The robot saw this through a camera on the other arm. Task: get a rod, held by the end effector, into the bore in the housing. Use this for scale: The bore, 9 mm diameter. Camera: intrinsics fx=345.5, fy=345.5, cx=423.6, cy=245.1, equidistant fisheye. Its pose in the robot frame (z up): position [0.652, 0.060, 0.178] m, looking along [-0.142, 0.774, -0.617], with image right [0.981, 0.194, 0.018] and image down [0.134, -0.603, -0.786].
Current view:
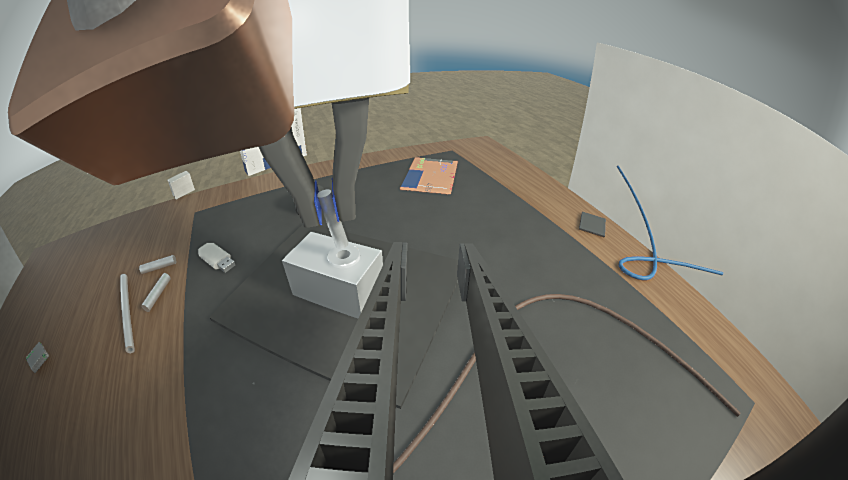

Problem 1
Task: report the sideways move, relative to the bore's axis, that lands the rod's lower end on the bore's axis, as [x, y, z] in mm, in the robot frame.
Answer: [0.3, -1.0, 0.0]
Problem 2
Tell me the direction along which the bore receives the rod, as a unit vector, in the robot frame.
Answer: [0.00, 0.00, -1.00]
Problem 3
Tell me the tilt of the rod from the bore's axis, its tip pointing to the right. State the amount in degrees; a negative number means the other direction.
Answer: 9
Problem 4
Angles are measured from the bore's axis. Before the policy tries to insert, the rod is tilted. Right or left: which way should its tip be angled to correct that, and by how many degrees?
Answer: Left, 9 degrees
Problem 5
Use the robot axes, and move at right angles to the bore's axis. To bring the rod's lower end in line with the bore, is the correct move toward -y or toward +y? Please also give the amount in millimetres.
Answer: 1.0 mm -y
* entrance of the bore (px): (343, 254)
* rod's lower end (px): (342, 244)
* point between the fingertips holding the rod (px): (329, 212)
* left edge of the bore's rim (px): (336, 255)
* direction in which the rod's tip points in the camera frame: [0.14, 0.76, 0.63]
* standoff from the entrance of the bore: 7.0 mm
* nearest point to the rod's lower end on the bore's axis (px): (341, 245)
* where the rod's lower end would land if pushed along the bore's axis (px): (343, 253)
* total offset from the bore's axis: 1.1 mm
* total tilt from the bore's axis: 9°
